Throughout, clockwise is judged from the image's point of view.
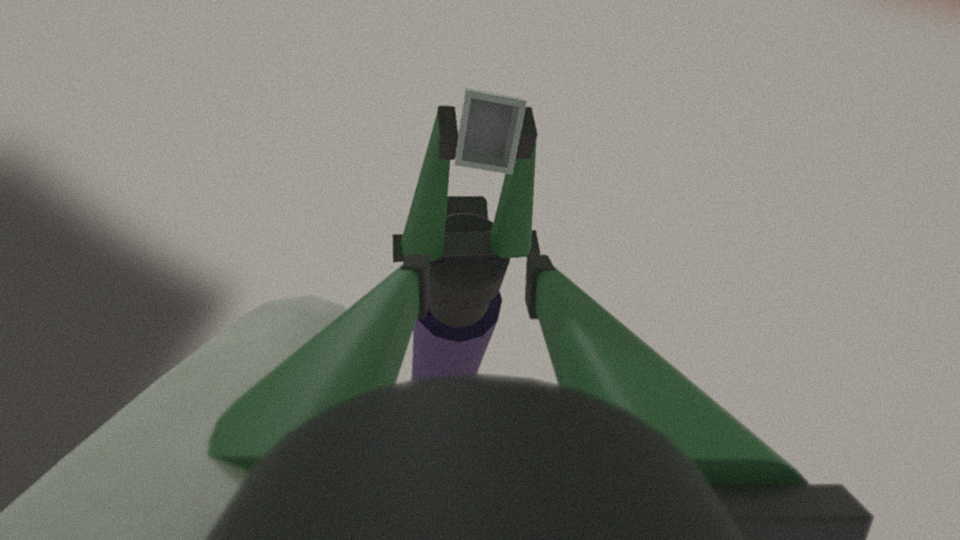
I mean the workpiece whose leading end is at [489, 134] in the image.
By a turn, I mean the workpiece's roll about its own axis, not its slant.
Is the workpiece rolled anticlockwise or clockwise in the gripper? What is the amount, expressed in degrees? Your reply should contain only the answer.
9° clockwise
